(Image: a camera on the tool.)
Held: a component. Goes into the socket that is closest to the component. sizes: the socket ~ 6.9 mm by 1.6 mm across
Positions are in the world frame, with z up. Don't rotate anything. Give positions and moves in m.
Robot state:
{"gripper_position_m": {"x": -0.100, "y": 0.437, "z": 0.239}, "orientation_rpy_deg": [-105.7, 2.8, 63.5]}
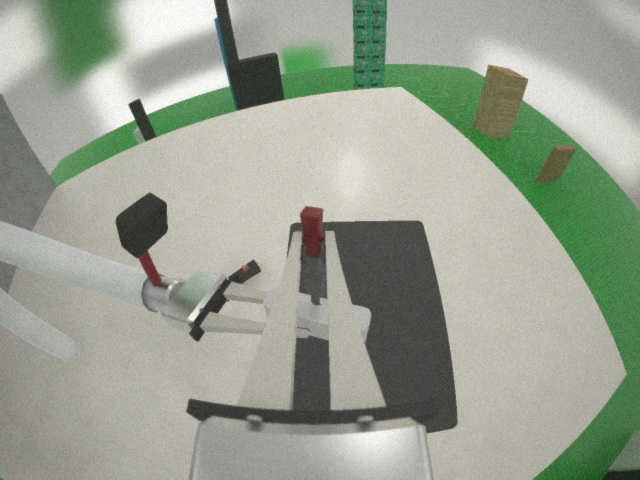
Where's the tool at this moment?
{"x": -0.100, "y": 0.437, "z": 0.239}
